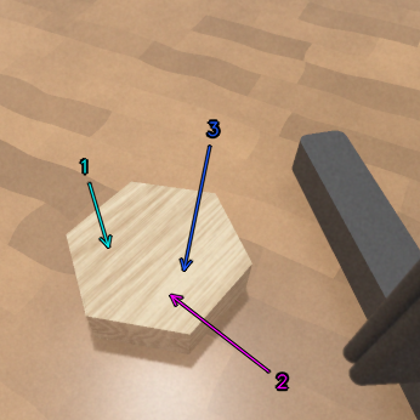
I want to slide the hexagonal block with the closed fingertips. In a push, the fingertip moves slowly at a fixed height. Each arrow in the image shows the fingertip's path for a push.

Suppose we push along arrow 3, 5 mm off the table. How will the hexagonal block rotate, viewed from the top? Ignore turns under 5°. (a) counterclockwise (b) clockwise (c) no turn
b

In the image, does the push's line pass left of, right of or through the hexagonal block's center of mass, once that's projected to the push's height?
Right of it

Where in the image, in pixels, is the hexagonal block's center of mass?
(158, 261)

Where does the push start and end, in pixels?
From (209, 146) to (184, 269)
